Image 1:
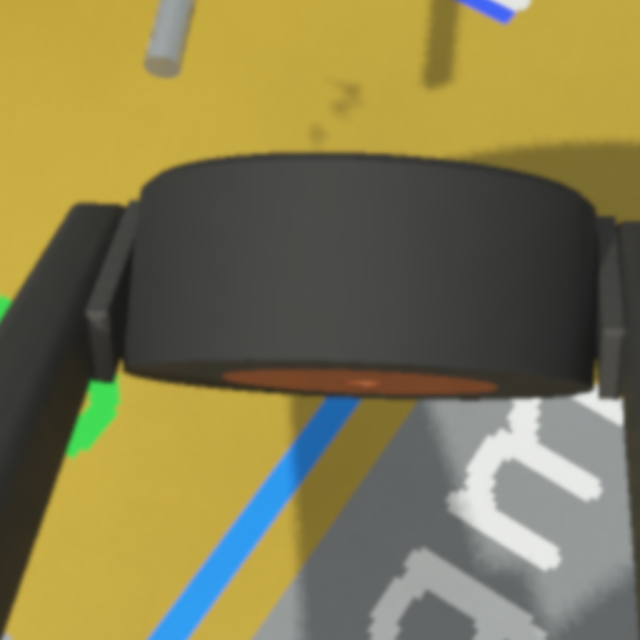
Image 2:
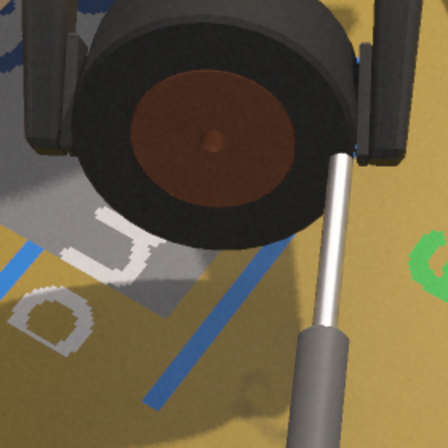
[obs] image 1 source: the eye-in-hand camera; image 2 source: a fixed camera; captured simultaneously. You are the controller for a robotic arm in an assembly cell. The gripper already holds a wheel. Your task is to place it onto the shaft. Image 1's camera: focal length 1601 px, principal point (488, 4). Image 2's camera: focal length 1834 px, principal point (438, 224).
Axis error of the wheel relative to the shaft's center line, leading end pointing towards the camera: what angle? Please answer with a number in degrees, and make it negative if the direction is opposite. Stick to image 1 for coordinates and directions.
21
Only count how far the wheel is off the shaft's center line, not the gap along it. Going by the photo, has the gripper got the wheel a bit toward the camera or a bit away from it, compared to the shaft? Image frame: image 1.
A bit away from the camera, 4 mm.
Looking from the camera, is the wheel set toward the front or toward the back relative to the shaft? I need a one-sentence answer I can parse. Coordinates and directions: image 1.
It is set toward the back.
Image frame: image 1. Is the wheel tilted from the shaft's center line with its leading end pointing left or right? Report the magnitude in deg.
6 degrees left
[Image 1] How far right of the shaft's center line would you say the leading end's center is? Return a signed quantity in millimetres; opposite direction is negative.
20
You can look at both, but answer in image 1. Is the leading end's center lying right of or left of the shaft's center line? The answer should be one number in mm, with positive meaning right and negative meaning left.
20
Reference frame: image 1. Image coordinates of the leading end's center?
(370, 199)
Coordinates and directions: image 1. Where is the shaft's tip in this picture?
(162, 67)
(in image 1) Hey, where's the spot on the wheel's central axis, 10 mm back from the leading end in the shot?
(364, 314)
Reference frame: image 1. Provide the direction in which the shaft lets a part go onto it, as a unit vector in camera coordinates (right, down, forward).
[0.06, -0.77, 0.63]
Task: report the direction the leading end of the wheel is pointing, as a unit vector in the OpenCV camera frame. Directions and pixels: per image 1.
[0.03, -0.95, 0.30]
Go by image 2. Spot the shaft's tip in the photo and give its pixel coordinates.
(341, 160)
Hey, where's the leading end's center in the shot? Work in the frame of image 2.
(213, 141)
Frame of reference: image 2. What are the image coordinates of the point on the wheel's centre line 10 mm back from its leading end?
(220, 102)
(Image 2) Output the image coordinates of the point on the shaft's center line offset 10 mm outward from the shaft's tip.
(347, 100)
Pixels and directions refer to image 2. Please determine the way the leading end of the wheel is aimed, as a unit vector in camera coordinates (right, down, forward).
[-0.01, 0.59, -0.80]
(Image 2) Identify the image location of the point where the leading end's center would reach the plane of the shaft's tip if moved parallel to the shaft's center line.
(206, 184)
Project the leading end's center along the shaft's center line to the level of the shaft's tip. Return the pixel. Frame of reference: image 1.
(379, 131)
